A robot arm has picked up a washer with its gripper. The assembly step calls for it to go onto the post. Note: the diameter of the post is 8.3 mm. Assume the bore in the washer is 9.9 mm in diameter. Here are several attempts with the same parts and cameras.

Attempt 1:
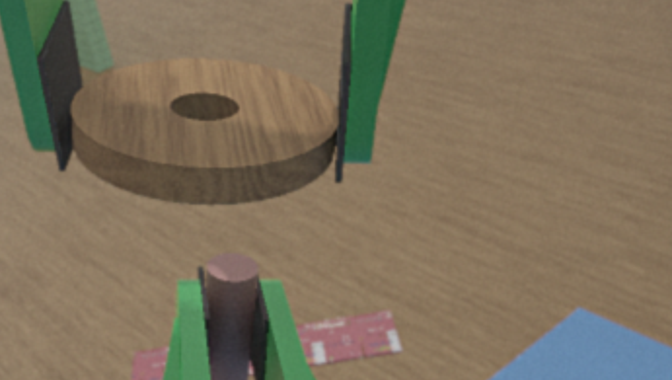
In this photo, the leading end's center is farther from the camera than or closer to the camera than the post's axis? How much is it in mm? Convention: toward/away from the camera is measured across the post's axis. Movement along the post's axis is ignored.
closer, 4.1 mm

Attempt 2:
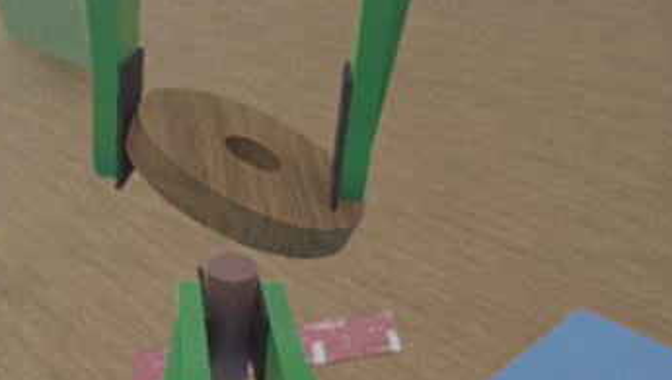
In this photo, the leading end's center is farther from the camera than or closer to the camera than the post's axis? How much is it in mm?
farther, 0.6 mm

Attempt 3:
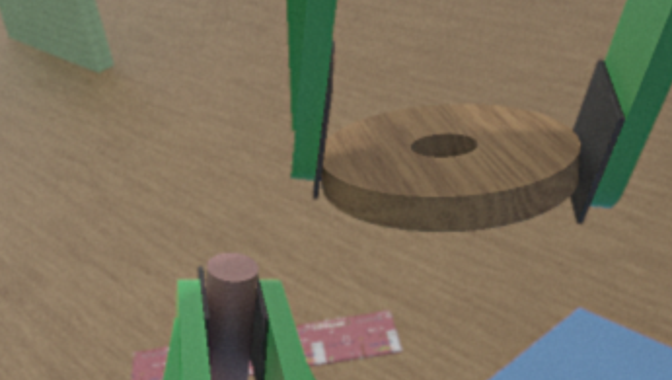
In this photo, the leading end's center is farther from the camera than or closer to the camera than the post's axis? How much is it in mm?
farther, 8.8 mm

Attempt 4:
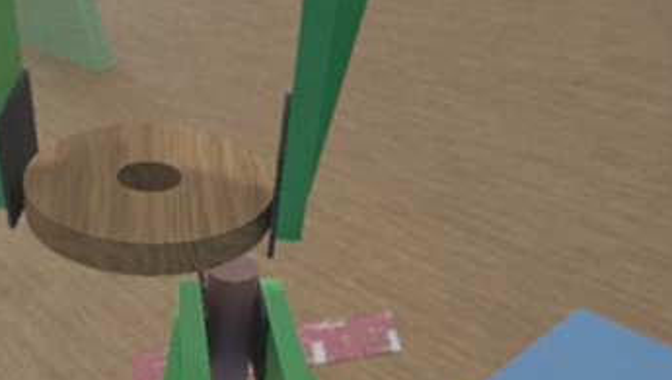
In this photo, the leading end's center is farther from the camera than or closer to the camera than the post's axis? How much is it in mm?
closer, 2.6 mm

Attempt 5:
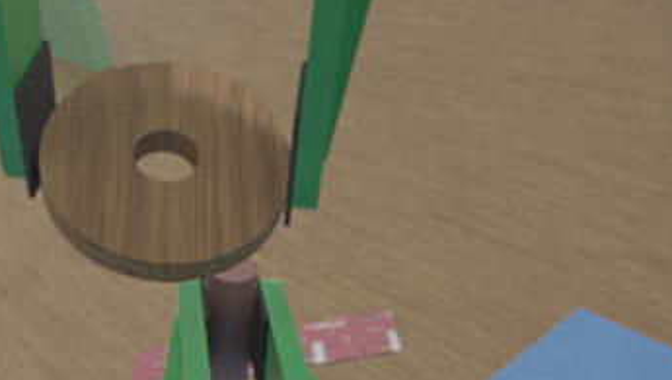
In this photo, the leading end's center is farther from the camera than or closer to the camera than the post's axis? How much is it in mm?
farther, 0.1 mm
